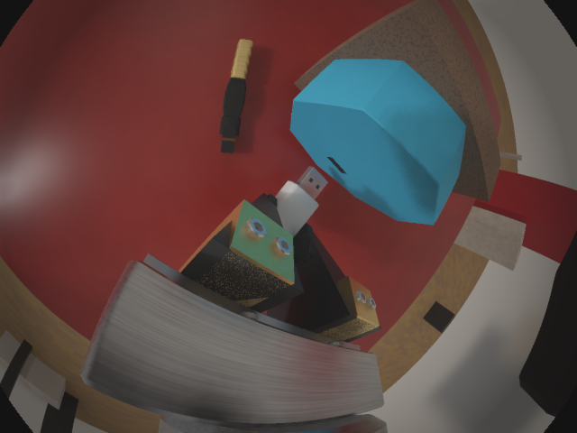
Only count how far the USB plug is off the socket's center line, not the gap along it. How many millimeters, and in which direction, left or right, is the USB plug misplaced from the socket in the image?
4.5 mm, left
